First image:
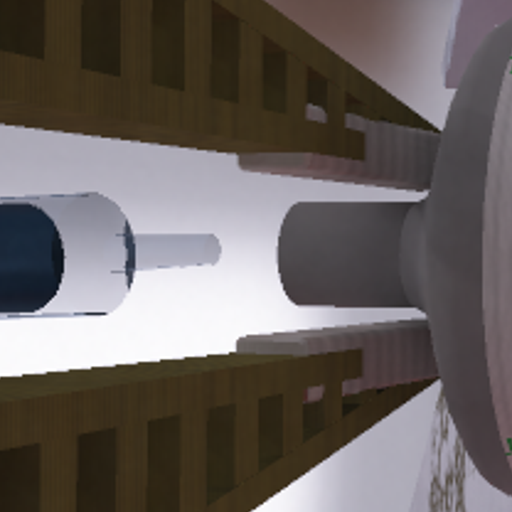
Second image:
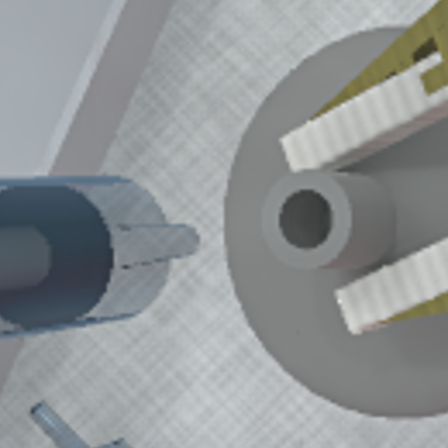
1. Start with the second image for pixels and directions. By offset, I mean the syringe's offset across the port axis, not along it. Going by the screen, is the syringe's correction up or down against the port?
The correction is up on the screen.

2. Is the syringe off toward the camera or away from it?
away

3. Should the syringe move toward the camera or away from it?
toward

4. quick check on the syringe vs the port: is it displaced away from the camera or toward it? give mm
away from the camera, 8.9 mm

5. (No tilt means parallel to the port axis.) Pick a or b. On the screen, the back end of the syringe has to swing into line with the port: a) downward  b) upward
b

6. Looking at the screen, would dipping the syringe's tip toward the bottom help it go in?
Yes
